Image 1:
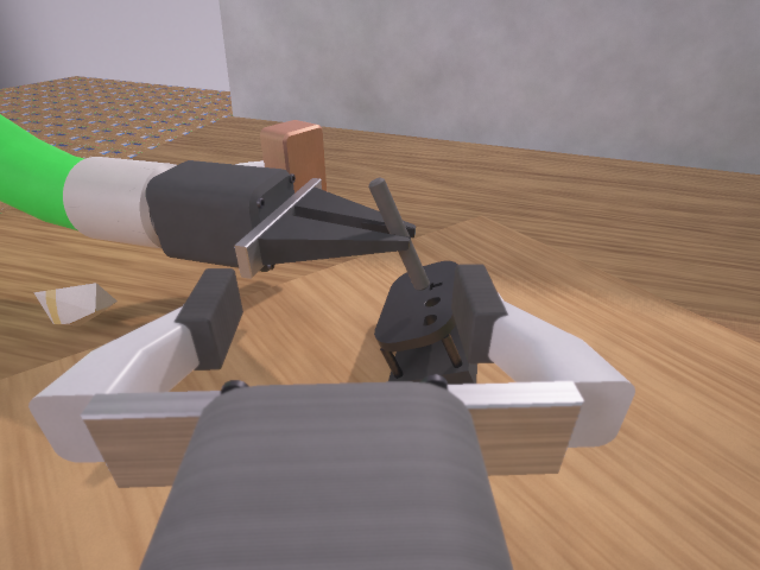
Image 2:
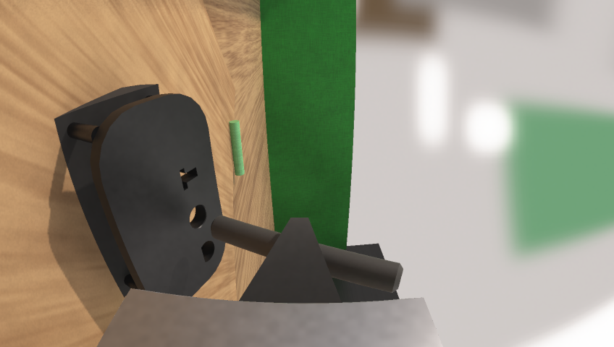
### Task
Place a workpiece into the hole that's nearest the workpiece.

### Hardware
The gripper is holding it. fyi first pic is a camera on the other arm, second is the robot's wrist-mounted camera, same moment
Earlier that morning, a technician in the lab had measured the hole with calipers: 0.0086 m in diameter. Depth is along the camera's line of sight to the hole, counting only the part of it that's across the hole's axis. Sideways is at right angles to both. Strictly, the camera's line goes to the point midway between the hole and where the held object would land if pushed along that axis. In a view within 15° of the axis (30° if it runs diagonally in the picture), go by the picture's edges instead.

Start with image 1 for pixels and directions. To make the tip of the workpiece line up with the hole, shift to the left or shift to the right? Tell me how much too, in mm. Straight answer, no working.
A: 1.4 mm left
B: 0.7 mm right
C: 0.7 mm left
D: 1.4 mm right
D
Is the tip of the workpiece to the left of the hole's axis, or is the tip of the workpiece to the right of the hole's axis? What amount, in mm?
1.4 mm left
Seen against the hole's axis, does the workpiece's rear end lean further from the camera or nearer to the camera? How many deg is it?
0 deg
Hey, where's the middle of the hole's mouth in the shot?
(432, 301)
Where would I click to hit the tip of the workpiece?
(423, 287)
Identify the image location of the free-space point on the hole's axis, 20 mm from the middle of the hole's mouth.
(418, 270)
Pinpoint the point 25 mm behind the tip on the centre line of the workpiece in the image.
(404, 246)
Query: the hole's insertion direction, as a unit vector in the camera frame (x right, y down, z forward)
[0.40, 0.81, 0.42]
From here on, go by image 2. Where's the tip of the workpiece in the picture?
(216, 226)
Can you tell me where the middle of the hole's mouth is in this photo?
(198, 216)
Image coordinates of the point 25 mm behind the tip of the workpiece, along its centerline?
(281, 247)
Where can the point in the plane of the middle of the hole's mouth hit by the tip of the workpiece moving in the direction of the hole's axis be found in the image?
(195, 218)
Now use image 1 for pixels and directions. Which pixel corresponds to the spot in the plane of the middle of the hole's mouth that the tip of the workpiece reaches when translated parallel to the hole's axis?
(429, 302)
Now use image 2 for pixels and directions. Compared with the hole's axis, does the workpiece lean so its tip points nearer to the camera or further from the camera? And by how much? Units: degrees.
0 deg
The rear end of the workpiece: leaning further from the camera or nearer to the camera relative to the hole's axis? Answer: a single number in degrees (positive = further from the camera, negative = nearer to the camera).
0
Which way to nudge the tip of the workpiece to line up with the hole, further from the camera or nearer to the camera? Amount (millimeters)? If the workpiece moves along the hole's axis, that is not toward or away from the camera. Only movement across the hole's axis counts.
1.2 mm further
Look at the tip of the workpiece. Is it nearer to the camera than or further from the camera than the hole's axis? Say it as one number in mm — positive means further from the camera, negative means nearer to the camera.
-1.2
